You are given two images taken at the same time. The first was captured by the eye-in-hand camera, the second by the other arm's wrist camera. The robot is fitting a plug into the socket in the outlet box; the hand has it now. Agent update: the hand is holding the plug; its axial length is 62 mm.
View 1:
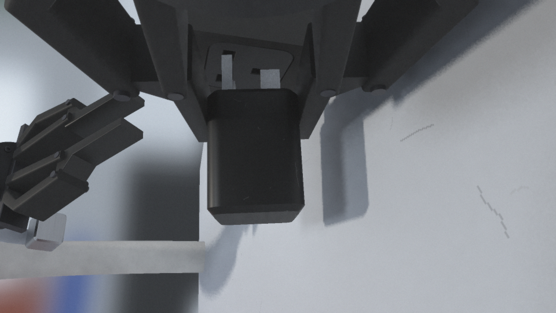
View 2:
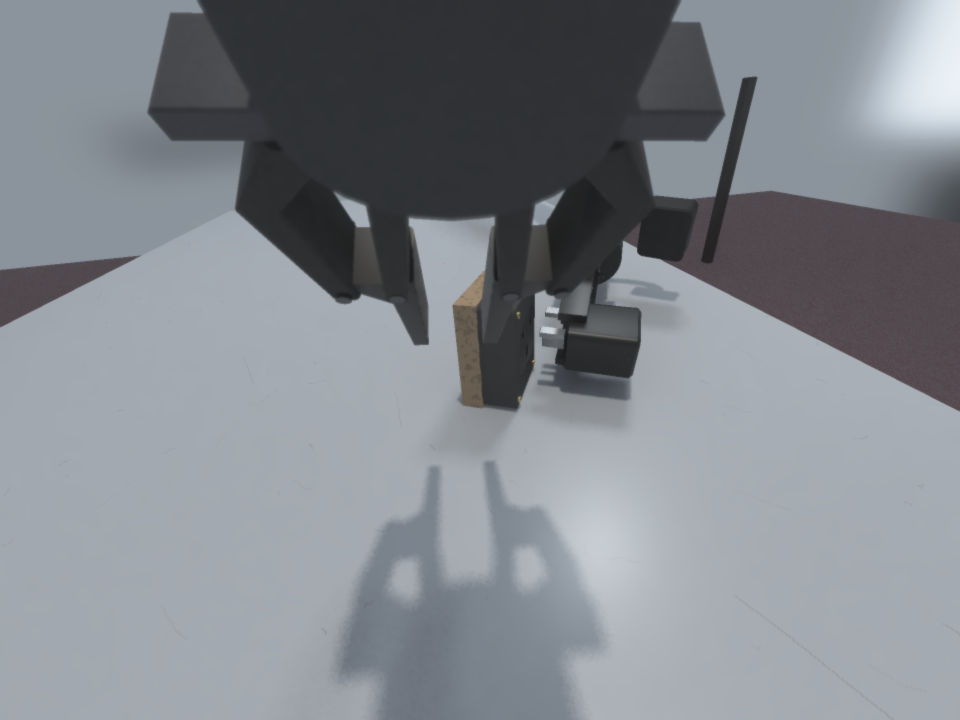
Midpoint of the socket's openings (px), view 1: (245, 70)
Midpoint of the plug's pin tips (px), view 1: (251, 70)
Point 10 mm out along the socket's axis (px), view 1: (245, 90)
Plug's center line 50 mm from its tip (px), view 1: (255, 187)
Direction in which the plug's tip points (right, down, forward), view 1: [-0.05, -0.96, 0.27]
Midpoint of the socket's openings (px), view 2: (526, 341)
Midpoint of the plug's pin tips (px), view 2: (542, 332)
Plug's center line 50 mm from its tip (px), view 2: (617, 341)
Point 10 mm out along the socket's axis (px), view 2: (541, 342)
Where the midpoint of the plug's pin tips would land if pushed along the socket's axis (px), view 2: (531, 331)
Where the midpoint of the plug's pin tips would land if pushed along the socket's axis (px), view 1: (252, 54)

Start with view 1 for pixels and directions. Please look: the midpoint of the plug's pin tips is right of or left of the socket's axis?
Right

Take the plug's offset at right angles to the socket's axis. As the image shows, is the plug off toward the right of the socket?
Yes

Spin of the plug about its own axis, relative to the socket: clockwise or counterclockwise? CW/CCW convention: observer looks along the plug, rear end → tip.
Counterclockwise

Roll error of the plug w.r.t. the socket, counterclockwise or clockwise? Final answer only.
Counterclockwise

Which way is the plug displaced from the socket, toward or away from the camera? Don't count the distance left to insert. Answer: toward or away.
toward

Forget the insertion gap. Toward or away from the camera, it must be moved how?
Away from the camera

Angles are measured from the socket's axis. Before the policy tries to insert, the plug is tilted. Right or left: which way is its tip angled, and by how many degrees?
Left, 3 degrees

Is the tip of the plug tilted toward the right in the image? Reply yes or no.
no

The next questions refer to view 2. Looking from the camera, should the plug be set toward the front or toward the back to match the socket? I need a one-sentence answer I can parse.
It should be set toward the front.
